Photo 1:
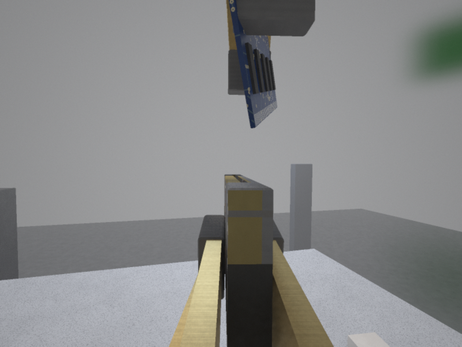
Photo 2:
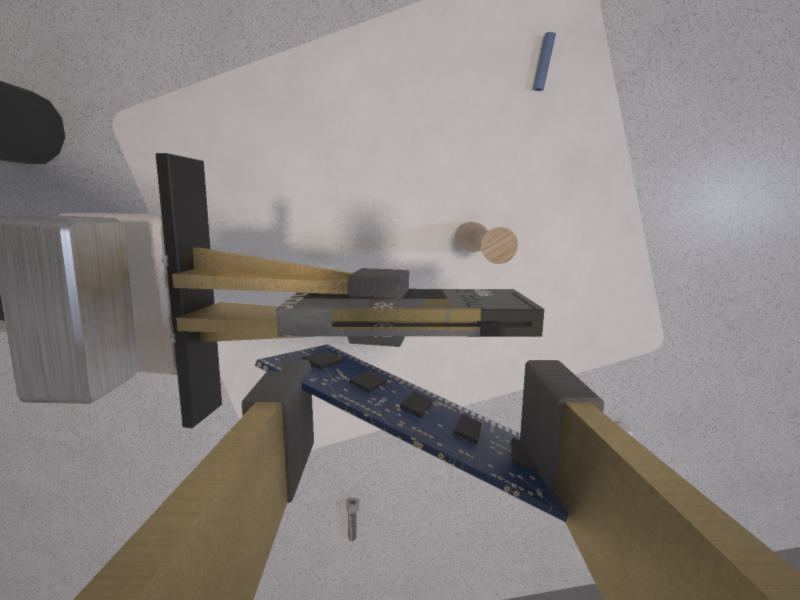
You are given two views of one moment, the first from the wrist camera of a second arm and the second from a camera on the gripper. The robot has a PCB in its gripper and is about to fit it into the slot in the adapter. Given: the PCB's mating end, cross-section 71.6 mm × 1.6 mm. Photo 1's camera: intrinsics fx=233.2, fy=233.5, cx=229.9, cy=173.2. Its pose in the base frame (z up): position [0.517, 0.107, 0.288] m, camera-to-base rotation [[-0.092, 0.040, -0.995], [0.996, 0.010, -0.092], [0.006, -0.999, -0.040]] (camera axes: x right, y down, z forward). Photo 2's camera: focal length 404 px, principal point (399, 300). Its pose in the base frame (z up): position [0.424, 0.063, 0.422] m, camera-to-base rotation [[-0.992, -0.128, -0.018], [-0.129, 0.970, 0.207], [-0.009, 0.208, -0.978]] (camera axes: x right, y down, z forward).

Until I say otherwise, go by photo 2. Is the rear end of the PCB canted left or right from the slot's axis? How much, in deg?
12° left
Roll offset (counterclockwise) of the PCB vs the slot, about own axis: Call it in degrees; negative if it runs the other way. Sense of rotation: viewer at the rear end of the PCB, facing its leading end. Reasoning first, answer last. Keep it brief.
Across its leading end, its midline runs from (330, 348) to (542, 446)
Matched to the slot, that would run from (323, 384) to (551, 405)
So it's rolled about 20° clockwise
So: -20
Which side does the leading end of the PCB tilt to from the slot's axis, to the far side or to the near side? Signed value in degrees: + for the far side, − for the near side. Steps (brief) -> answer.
Leading end at (429, 394)
30 mm back along its center line: (404, 422)
If it were straight, that would be at (439, 451)
The difference has a component of 32.1 px to the near side
At about 4.03 px/mm, that's 32.1 / 4.03 = 8.0 mm
Its rear end leans asin(8.0 / 30) = 15° that way, so its leading end points to the far side
So: 15
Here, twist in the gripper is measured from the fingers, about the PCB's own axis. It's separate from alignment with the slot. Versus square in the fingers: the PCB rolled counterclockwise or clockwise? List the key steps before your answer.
Across its leading end, its midline runs from (330, 348) to (542, 446)
Square in the fingers, that would run from (323, 387) to (551, 401)
So it's rolled about 22° clockwise
So: Clockwise
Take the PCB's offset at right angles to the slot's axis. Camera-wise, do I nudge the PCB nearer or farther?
nearer
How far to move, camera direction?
12.8 mm toward the camera.
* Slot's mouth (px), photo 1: (237, 177)
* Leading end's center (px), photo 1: (268, 114)
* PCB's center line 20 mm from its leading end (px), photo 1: (261, 67)
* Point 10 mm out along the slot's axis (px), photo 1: (237, 155)
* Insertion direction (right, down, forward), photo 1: [0.00, 1.00, 0.03]
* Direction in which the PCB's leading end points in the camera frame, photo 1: [0.20, 0.93, 0.30]
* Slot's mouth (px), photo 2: (431, 324)
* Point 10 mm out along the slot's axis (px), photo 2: (433, 332)
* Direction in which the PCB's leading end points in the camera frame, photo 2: [0.26, 0.01, 0.97]
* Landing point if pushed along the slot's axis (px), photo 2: (423, 360)
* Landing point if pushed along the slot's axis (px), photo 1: (267, 177)
